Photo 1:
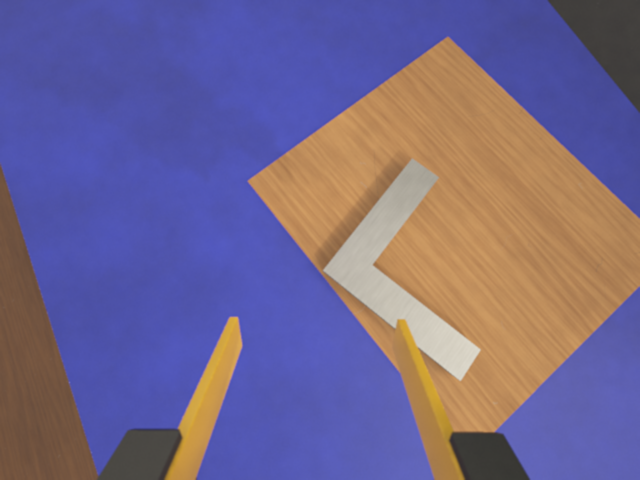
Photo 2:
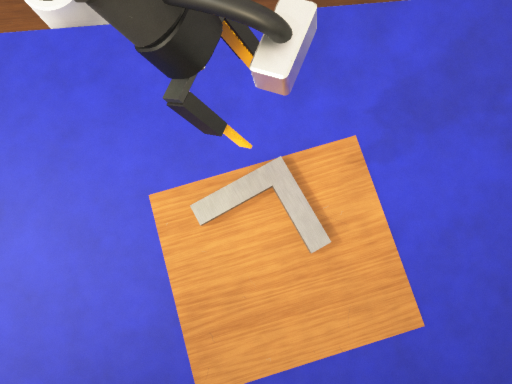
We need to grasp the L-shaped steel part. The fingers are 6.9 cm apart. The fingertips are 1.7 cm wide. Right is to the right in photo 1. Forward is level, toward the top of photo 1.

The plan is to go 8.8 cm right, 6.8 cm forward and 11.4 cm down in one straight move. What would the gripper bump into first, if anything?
The L-shaped steel part
